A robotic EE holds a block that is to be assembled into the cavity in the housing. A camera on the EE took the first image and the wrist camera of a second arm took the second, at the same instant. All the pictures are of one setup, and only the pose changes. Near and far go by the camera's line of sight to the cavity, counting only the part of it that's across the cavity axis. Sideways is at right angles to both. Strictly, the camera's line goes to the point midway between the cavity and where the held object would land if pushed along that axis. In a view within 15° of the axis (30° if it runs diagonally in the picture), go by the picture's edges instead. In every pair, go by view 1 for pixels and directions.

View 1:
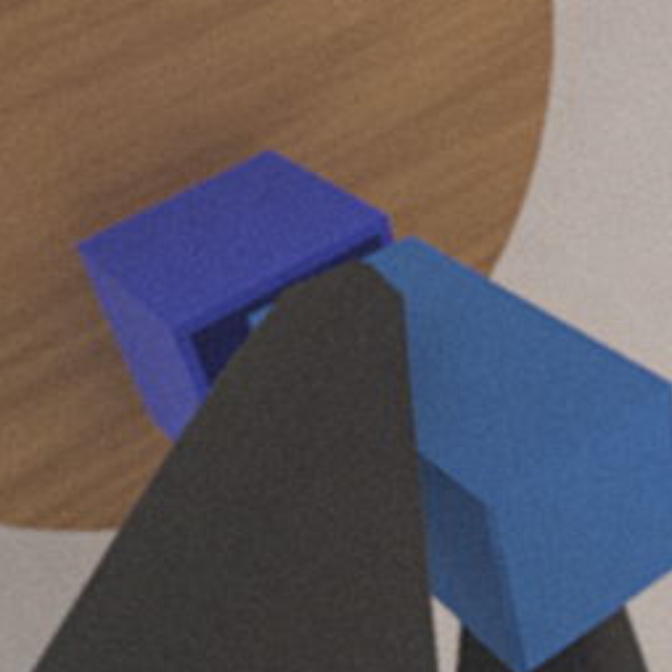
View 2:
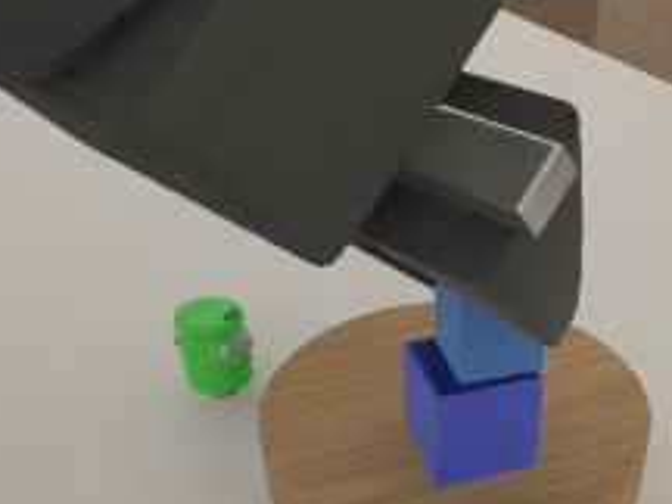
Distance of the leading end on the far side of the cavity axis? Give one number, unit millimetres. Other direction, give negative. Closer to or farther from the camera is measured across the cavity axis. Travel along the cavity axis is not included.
1.8
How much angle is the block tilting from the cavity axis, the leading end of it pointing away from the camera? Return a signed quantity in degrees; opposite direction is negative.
0.0
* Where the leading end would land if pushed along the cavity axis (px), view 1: (349, 350)

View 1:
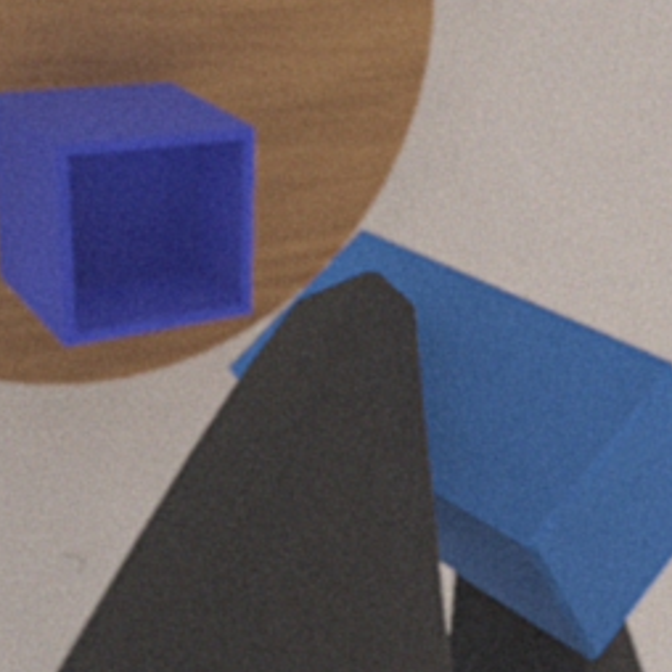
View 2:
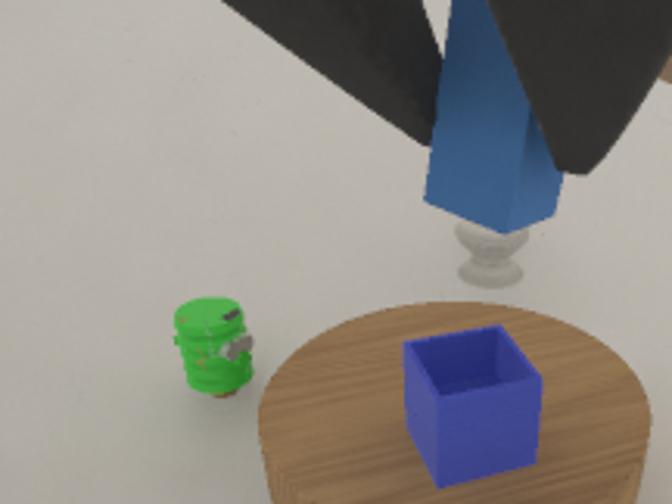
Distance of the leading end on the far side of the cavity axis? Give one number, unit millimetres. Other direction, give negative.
3.0
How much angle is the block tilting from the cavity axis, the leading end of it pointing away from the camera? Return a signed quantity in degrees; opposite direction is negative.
-6.6
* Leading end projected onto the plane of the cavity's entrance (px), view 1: (183, 242)

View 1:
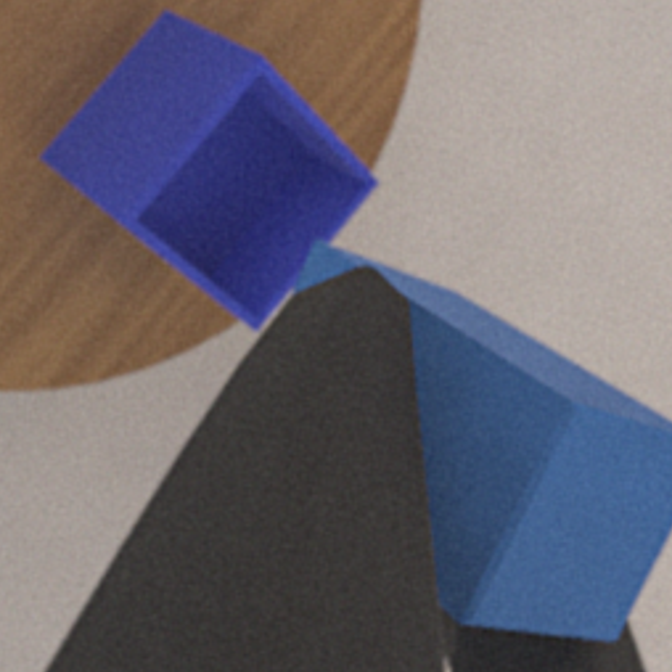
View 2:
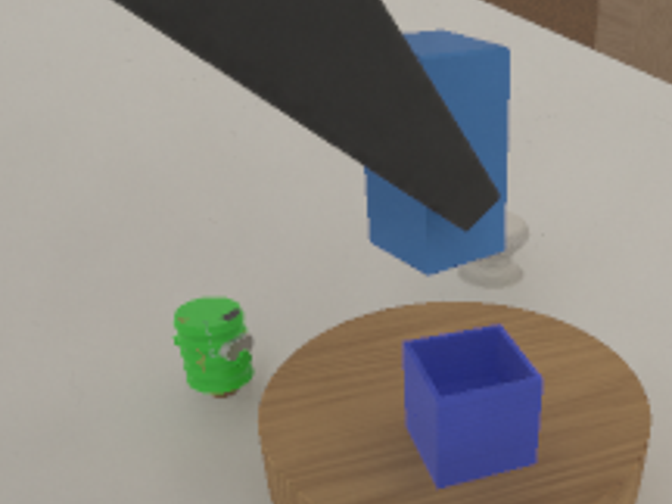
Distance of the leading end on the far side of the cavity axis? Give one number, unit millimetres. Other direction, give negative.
-0.6
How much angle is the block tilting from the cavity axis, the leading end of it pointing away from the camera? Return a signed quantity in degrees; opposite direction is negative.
2.1
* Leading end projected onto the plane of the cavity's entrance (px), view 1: (217, 252)

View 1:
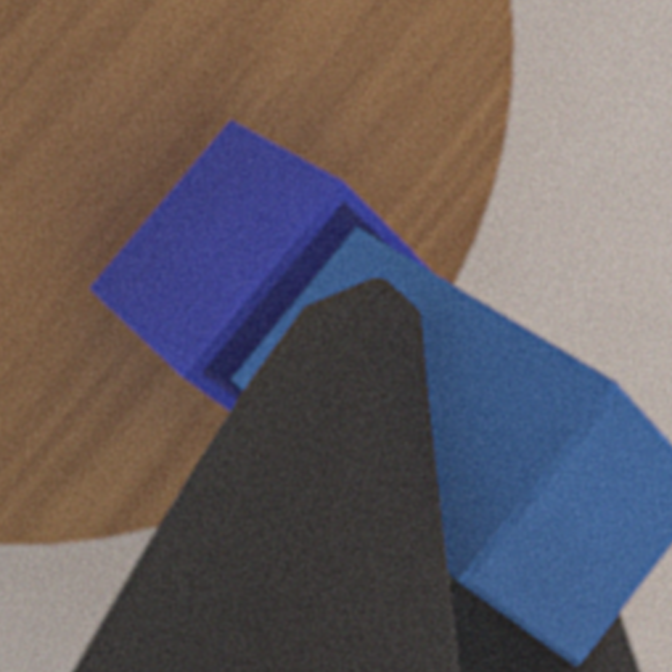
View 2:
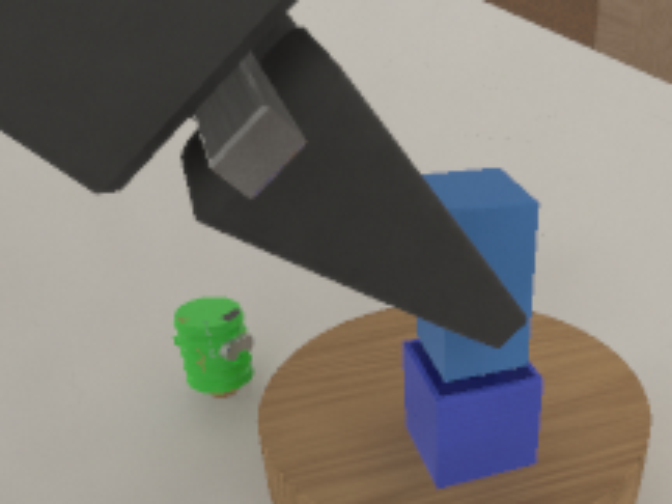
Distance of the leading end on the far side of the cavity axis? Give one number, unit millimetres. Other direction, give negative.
0.0
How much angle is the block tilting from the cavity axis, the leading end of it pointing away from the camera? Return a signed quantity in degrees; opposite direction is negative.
0.0
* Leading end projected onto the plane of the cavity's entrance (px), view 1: (339, 343)

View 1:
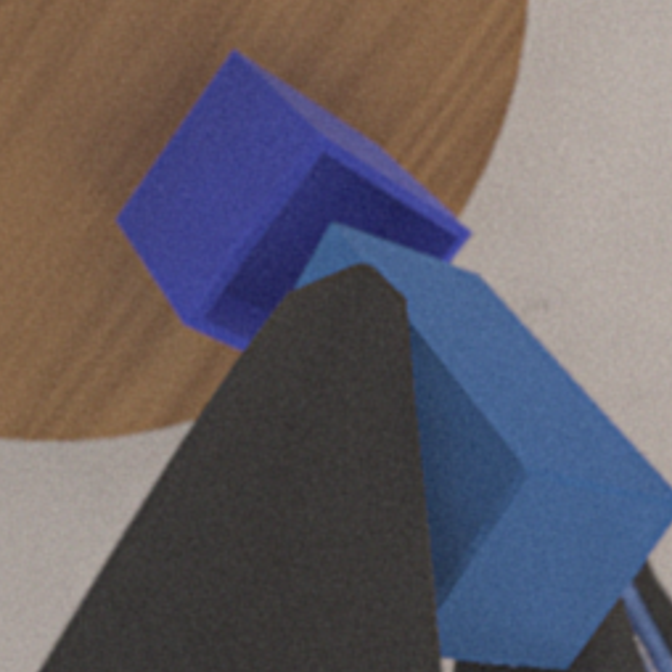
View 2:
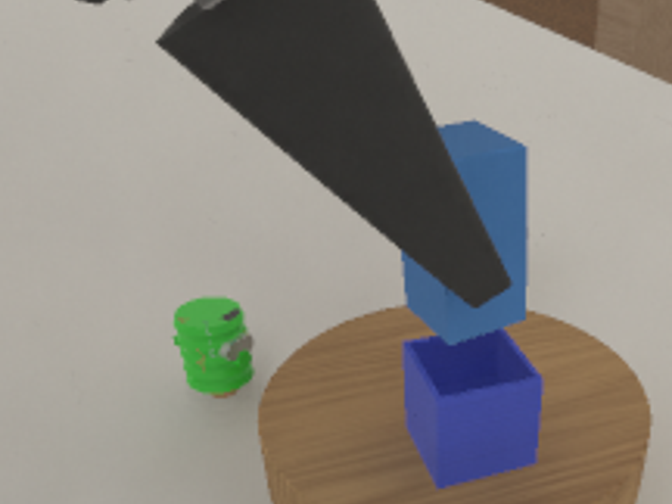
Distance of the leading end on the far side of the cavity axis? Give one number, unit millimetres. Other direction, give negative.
-1.8
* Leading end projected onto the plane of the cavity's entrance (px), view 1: (318, 274)
